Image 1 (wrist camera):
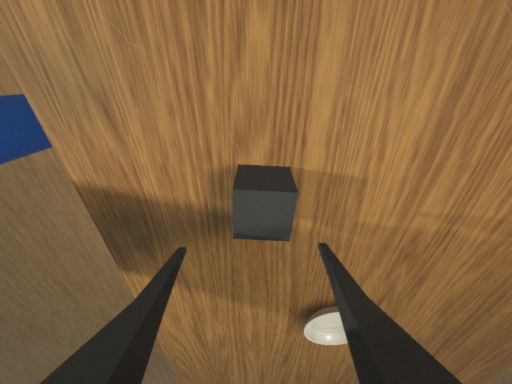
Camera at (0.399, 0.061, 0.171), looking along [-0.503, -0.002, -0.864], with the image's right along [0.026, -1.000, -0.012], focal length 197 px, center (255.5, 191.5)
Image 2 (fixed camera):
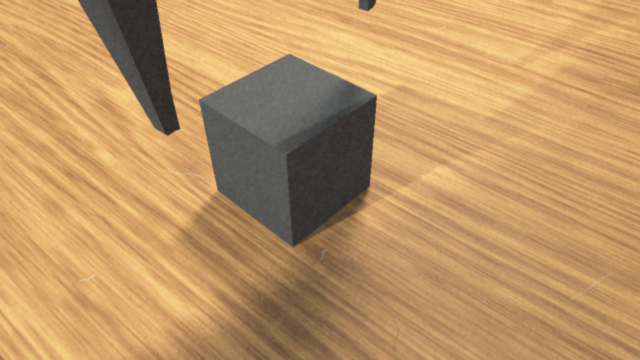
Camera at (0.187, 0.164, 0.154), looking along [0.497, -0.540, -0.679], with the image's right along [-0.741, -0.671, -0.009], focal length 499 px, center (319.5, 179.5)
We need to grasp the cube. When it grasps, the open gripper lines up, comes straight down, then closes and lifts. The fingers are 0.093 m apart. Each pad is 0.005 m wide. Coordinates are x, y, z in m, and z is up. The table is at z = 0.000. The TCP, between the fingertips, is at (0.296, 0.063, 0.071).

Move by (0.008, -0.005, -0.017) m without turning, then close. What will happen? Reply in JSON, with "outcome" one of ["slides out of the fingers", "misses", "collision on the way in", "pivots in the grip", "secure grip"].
{"outcome": "misses"}
